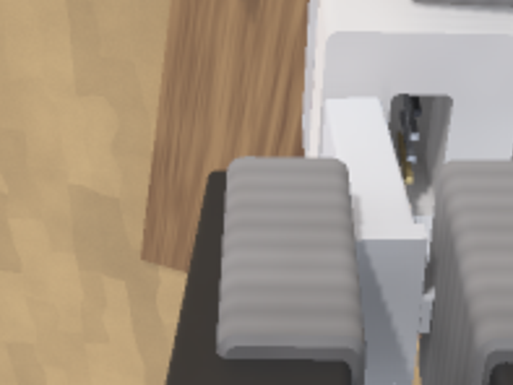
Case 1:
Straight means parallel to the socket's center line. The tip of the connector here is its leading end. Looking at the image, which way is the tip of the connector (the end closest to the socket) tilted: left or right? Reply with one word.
left
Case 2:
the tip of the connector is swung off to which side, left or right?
left
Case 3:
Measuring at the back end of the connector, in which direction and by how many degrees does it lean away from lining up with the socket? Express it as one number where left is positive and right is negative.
-3°
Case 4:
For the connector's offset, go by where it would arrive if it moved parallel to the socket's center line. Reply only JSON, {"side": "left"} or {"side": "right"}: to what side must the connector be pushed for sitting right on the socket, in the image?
{"side": "right"}
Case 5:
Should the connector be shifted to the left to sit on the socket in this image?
No
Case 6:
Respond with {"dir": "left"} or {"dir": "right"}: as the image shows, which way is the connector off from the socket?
{"dir": "left"}
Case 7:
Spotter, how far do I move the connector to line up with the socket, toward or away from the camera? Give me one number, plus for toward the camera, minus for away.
-1.4 mm
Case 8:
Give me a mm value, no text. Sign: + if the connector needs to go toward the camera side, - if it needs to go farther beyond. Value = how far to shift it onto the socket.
-1.4
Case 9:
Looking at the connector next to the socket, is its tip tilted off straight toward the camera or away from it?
Its tip is tilted off away from the camera.
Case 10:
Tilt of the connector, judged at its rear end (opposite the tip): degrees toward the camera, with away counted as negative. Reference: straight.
4°
